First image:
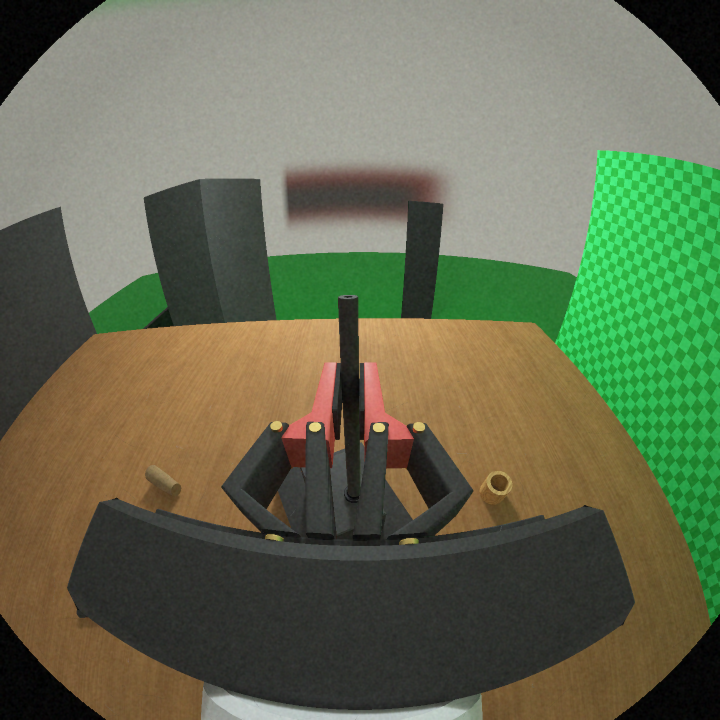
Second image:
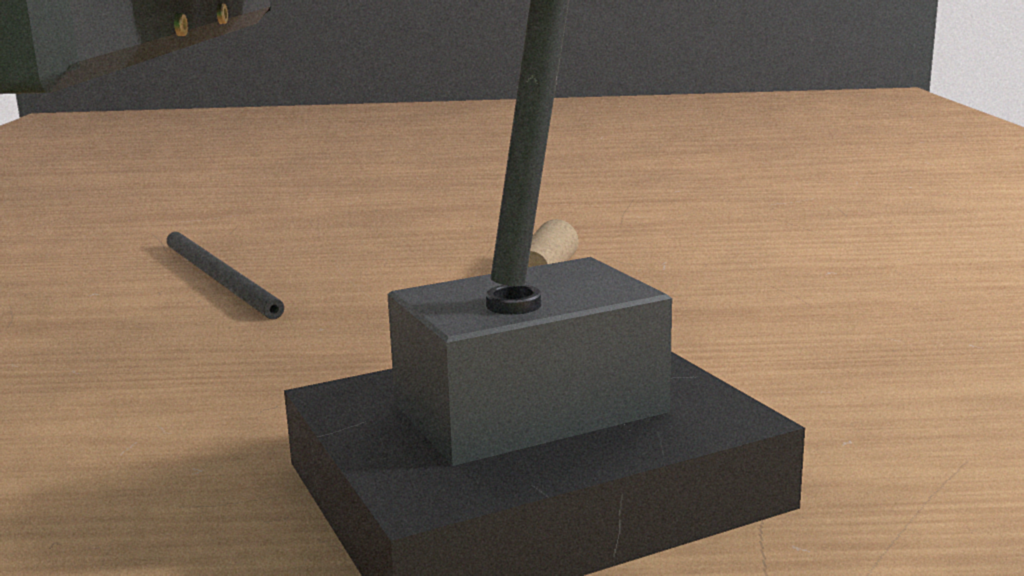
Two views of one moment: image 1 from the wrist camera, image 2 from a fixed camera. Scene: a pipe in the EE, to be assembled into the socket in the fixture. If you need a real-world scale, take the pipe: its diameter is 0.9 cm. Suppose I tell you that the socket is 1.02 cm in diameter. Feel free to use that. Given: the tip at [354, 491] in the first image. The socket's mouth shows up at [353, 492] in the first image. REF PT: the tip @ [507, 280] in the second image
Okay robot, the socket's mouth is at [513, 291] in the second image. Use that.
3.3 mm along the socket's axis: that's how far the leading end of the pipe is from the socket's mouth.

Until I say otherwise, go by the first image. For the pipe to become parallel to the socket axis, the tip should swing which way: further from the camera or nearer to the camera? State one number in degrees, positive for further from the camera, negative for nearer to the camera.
10
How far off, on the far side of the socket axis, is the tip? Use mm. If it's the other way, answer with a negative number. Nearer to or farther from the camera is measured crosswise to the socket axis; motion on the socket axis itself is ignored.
-1.3
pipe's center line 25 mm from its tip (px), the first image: [353, 469]
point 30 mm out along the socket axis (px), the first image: [353, 471]
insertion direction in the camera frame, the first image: [0.00, 0.81, 0.58]
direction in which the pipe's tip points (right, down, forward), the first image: [0.01, 0.90, 0.44]
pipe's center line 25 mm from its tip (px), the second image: [522, 184]
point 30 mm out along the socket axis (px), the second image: [510, 175]
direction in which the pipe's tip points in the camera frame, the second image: [-0.14, 0.94, 0.30]
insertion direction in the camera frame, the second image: [0.03, 0.95, 0.31]
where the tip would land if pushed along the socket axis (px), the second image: [508, 292]
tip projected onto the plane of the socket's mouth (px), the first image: [354, 493]
